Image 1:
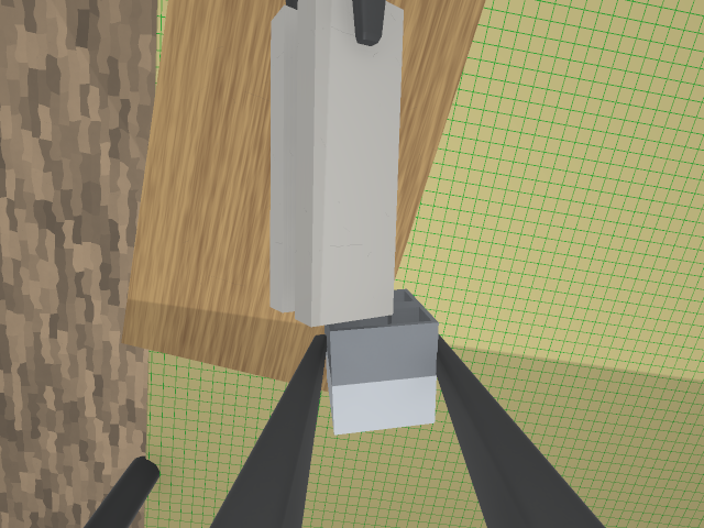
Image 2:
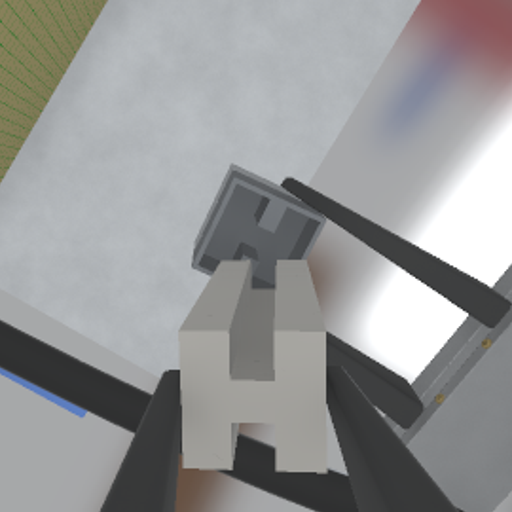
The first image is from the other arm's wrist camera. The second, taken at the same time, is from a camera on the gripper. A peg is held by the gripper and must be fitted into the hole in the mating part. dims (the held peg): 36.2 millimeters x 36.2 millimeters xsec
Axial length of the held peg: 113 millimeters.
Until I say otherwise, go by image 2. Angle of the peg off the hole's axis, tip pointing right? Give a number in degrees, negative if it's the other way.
4

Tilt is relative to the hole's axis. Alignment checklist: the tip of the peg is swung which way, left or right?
right

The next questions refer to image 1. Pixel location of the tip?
(329, 310)

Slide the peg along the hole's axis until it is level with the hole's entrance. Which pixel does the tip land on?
(330, 321)

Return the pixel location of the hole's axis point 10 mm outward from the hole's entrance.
(374, 285)

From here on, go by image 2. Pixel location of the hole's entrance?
(258, 244)

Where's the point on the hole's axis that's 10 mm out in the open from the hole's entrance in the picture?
(260, 250)

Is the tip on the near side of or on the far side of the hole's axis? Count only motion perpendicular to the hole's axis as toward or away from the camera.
far side

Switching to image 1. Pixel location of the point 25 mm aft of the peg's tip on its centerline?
(330, 249)

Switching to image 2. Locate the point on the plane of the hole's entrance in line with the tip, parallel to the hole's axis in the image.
(263, 297)

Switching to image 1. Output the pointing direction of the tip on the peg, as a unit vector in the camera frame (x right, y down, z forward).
[-0.02, 1.00, 0.09]

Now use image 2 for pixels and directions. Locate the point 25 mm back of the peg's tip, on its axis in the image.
(262, 315)

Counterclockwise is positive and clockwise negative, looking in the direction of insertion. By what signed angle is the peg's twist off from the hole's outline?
+27°

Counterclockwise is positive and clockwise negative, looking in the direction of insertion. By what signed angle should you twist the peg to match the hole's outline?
-27°

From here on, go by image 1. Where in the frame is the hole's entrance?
(374, 306)

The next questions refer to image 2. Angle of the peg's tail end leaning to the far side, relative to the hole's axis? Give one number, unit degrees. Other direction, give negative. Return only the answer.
-8

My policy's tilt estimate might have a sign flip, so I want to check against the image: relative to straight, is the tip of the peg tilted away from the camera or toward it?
The tip is tilted away from the camera.

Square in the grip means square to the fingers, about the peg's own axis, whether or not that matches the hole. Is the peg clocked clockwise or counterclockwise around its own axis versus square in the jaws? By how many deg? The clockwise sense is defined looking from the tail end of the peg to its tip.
0°

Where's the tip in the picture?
(264, 301)

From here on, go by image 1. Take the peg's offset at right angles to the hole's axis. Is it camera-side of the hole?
Yes.
